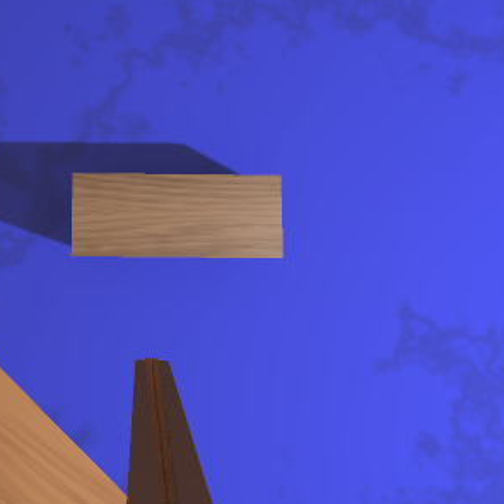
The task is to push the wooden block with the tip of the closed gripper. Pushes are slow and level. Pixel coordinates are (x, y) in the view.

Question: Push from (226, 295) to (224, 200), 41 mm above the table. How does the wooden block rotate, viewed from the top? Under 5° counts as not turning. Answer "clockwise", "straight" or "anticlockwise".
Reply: anticlockwise
